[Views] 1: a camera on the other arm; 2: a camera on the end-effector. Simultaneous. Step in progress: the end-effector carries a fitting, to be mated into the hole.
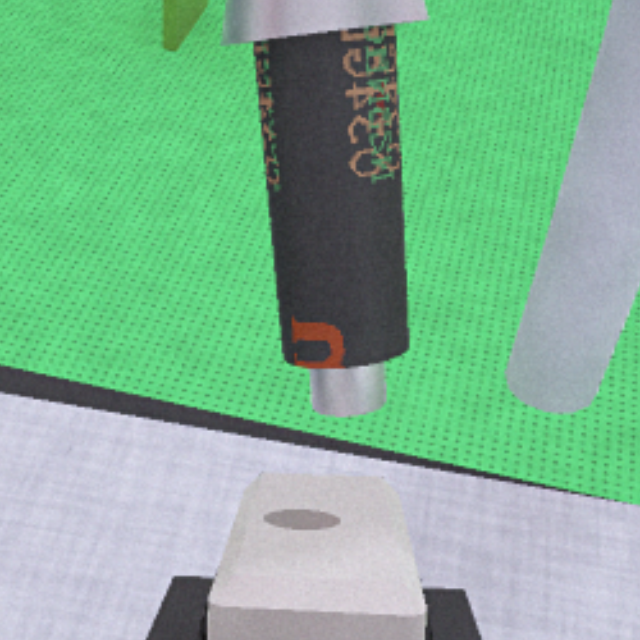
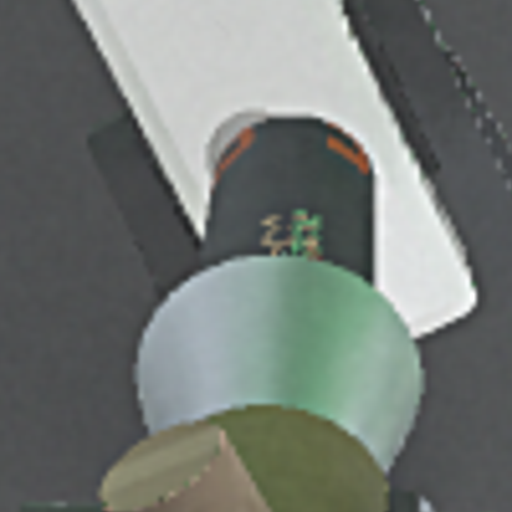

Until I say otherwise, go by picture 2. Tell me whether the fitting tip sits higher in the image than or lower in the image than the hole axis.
Higher

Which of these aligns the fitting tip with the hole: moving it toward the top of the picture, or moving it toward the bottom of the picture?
Down

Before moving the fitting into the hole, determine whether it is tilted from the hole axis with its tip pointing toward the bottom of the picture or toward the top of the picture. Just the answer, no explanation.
Up

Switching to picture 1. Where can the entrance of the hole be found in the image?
[301, 519]

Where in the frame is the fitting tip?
[349, 405]

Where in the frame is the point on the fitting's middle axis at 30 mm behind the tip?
[327, 87]

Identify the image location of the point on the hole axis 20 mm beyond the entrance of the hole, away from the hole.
[309, 325]

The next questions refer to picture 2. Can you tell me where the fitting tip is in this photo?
[296, 159]

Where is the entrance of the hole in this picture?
[254, 157]

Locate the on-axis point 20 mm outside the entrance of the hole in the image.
[250, 220]

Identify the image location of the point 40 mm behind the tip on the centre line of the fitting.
[274, 427]

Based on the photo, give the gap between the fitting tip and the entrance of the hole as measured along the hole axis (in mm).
12 mm

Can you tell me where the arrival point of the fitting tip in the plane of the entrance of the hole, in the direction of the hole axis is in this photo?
[296, 125]

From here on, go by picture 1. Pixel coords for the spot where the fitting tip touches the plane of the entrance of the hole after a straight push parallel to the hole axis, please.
[343, 518]

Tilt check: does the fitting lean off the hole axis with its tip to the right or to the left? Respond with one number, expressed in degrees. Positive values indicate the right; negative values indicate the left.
7
